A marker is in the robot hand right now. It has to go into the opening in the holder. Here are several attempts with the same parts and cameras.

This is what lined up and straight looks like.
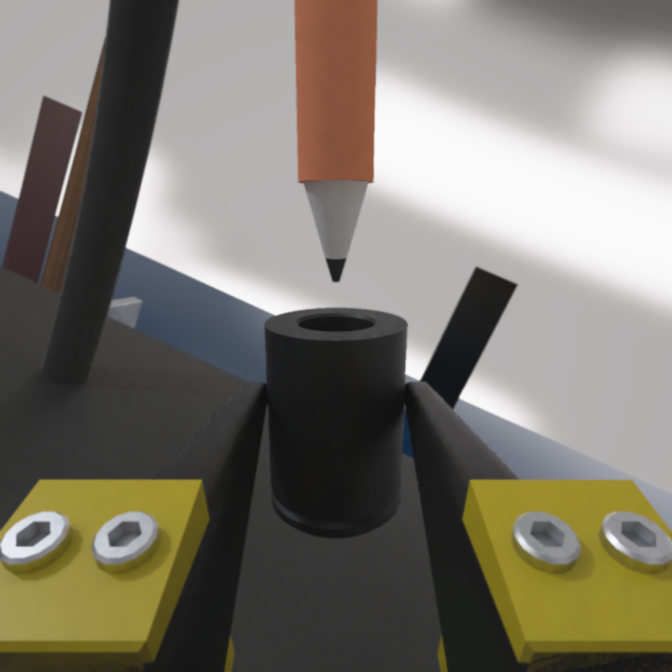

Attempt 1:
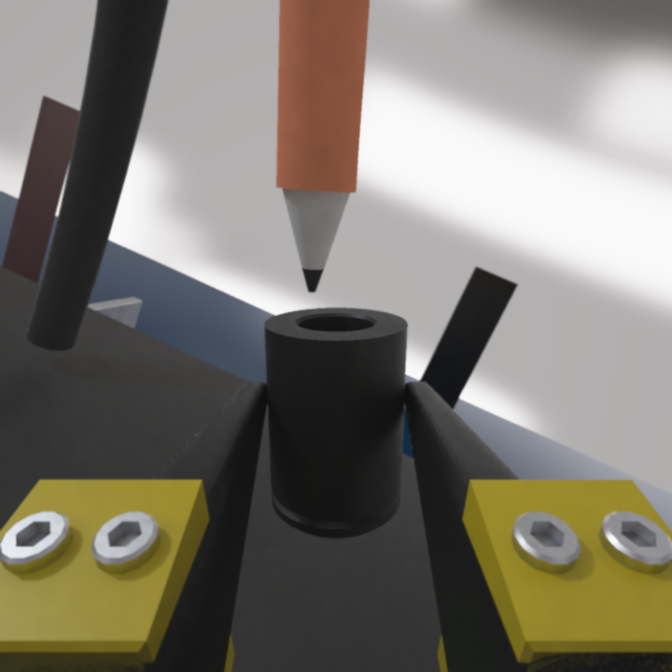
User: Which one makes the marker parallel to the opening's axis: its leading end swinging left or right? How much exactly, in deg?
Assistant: 3 degrees right
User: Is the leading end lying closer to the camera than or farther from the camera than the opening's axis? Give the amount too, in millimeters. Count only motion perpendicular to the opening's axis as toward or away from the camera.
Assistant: 3.0 mm closer
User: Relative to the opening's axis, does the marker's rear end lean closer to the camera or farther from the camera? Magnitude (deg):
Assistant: 4 degrees closer
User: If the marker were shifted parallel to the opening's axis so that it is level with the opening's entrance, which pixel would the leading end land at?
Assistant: [312, 325]
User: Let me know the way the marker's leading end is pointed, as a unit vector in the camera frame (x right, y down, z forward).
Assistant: [-0.06, 0.94, 0.32]
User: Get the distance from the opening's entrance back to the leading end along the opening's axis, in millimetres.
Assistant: 6.3
